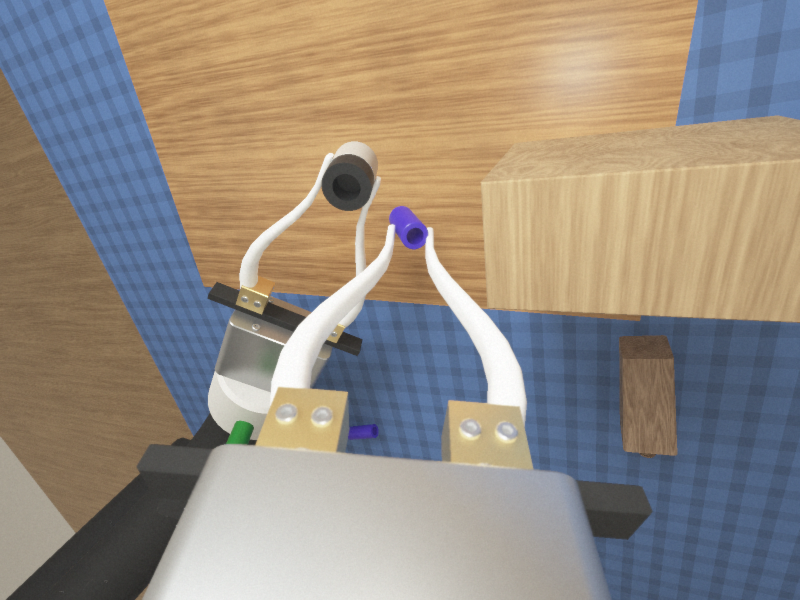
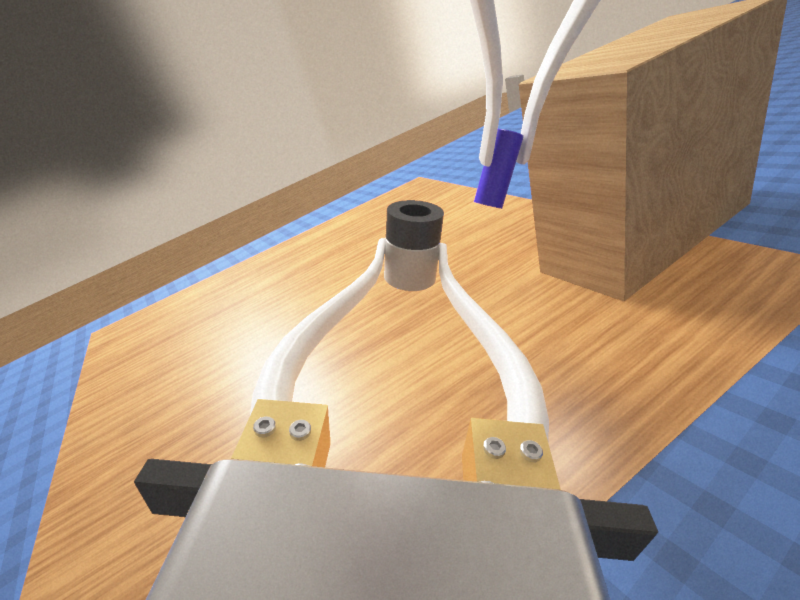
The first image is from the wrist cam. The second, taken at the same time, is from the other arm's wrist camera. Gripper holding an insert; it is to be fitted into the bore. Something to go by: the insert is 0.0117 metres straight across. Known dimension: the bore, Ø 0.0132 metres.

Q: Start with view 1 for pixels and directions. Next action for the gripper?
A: Tilt the insert's tail end 11° left and 14° away from the camera, pivoting on its tip. Shift the insert 28.4 mm left and 5.3 mm towards the camera. Then slide it straight in.
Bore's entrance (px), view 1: (346, 187)
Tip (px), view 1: (401, 218)
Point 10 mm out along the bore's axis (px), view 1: (342, 196)
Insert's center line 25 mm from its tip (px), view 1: (413, 234)
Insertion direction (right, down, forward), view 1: [0.06, -0.61, 0.79]
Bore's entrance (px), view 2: (415, 210)
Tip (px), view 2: (487, 205)
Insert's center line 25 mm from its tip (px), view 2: (506, 140)
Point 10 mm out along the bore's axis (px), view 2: (417, 186)
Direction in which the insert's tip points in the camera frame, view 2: [-0.22, 0.93, 0.30]
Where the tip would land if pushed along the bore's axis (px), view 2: (486, 215)
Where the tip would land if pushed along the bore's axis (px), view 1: (401, 214)
